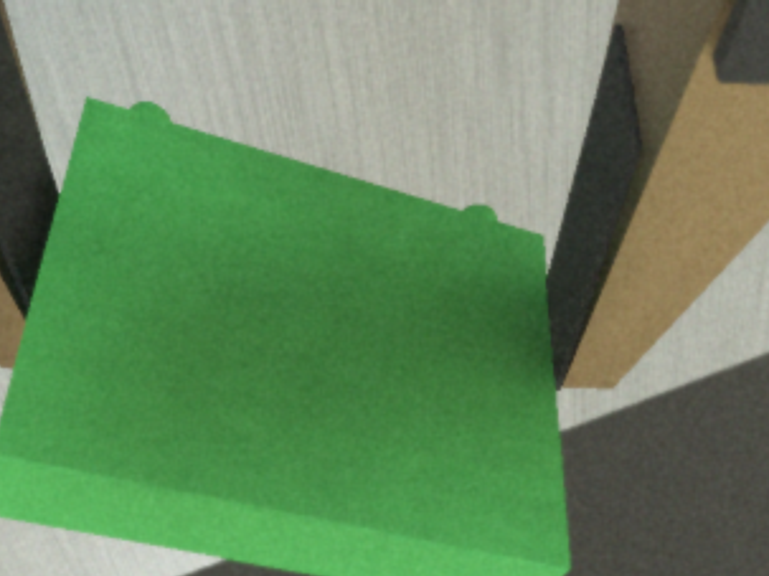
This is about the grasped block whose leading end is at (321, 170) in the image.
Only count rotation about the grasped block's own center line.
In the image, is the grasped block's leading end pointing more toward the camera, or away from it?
Away

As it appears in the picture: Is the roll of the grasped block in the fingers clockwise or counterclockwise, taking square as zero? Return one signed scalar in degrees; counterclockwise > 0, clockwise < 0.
-16.7

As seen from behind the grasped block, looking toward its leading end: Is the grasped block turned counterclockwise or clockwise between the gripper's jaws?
Clockwise

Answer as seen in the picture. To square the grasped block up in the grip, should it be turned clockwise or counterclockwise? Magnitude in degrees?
Counterclockwise, 16.7°
